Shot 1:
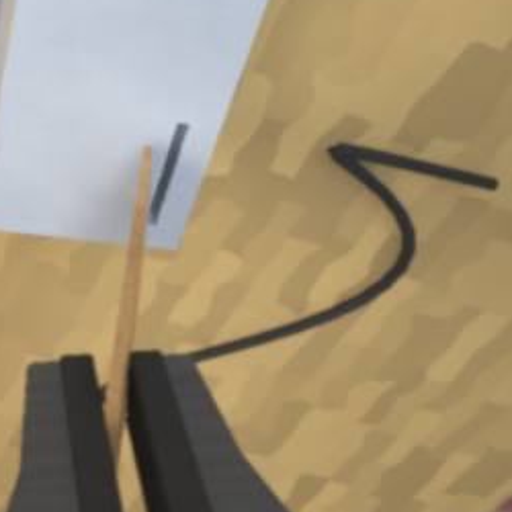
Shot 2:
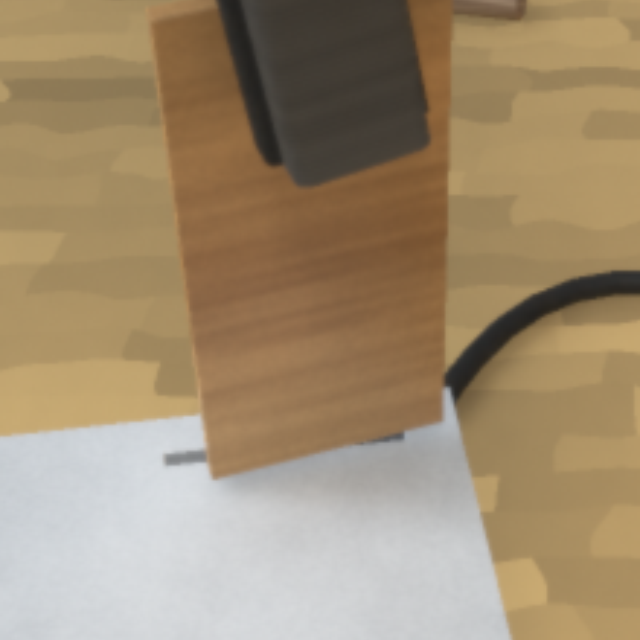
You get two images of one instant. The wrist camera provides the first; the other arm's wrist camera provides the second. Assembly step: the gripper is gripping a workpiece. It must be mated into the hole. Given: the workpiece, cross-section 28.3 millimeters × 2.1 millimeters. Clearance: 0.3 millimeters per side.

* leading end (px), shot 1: [144, 197]
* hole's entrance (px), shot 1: [166, 177]
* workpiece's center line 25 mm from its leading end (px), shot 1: [134, 273]
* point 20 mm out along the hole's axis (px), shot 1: [185, 236]
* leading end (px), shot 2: [326, 445]
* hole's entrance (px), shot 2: [285, 445]
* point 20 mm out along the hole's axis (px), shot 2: [269, 301]
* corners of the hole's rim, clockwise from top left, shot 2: [165, 452], [403, 425], [406, 438], [165, 465]
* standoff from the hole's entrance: 2.3 mm
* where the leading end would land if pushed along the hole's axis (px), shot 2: [327, 461]
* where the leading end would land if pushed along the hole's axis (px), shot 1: [143, 191]
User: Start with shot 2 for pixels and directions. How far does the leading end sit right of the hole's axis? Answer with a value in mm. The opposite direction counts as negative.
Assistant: 4.8
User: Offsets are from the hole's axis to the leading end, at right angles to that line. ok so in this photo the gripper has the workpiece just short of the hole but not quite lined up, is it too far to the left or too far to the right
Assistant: too far to the right
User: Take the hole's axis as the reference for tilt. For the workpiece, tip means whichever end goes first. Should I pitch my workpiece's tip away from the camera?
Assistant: No.
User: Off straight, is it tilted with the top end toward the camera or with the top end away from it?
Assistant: Top toward
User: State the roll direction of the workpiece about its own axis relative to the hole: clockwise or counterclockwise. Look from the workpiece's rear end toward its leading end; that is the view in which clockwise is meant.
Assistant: counterclockwise
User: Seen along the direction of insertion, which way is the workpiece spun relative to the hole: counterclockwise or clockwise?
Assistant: It's spun counterclockwise.
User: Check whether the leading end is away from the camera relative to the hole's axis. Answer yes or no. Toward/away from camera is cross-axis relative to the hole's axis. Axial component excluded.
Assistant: no
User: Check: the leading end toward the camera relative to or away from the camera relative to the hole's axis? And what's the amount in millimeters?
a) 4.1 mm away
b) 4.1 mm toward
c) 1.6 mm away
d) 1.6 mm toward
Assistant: b
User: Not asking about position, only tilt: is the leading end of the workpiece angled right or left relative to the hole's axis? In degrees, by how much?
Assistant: 1 degree left
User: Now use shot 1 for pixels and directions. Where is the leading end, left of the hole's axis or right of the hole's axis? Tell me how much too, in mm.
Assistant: 5.9 mm left
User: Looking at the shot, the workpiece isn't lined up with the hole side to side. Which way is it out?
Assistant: Left
